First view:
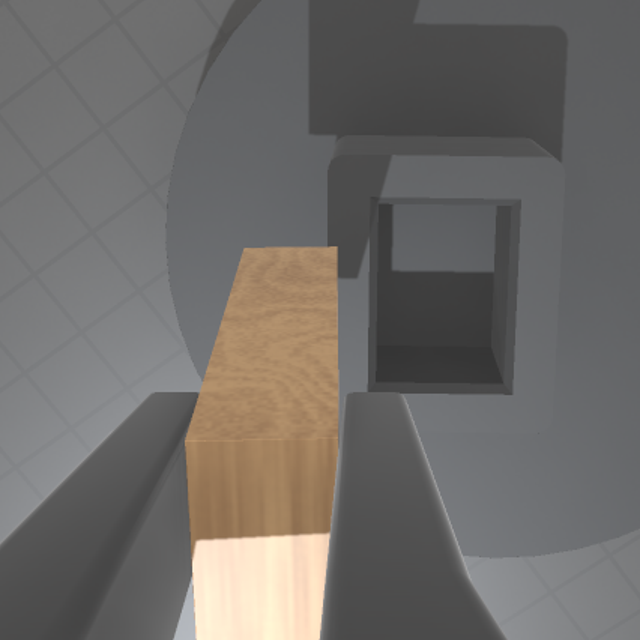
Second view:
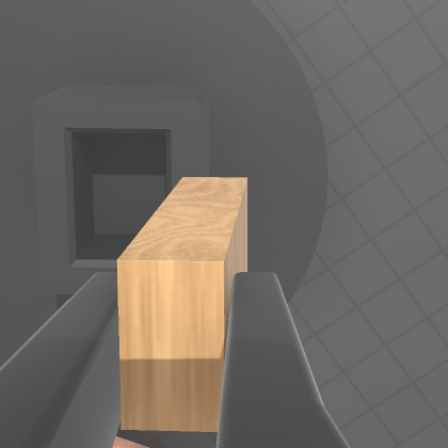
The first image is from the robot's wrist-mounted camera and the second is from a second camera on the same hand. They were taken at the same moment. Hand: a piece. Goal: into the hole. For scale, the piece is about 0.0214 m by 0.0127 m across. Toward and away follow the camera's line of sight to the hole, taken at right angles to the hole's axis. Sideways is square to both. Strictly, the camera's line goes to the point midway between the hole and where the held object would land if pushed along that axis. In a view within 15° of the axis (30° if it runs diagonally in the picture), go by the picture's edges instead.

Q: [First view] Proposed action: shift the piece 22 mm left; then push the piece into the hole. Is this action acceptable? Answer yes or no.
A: No. That move goes the wrong way. Swing the piece's rear end 2 deg left and 4 deg closer to the camera, pivoting on its leading end. Shift the piece 22 mm right. Then guide it straight in.
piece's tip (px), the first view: [292, 319]
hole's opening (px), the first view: [442, 298]
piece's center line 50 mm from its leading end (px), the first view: [266, 542]
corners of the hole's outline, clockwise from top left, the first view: [378, 205], [512, 207], [504, 387], [375, 385]
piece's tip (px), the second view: [215, 230]
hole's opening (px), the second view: [119, 199]
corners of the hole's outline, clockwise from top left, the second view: [69, 133], [165, 134], [166, 262], [74, 261]
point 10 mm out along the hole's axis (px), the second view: [109, 213]
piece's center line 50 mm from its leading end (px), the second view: [173, 342]
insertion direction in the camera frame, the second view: [0.00, -0.19, 0.98]
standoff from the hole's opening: 15 mm
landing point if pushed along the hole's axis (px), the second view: [219, 206]
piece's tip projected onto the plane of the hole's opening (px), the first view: [301, 287]
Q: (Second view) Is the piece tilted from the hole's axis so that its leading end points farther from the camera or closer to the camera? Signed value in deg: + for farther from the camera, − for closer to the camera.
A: 3
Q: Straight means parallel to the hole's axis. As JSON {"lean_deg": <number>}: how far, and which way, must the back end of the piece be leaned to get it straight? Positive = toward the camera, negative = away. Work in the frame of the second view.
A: {"lean_deg": -3}
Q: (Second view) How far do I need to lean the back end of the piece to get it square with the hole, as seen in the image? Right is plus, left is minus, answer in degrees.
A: 4°
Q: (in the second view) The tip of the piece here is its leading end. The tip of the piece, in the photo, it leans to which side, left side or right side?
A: right
